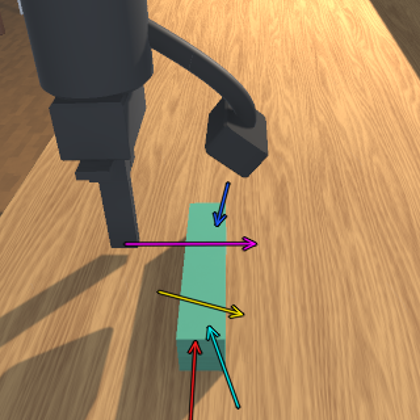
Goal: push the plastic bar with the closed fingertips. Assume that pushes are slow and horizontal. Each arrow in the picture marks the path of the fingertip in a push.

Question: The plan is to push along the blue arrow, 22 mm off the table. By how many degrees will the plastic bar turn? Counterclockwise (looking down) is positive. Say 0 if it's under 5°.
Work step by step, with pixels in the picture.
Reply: The push goes from [228, 183] to [217, 224].
In the picture, it goes mostly down.
The center of mass is at [205, 276]. Projected to the push's height, it's at [204, 267].
The push's line passes through the center of mass.
Pushing down, through the center of mass, slides it with almost no turn.
Answer: 0
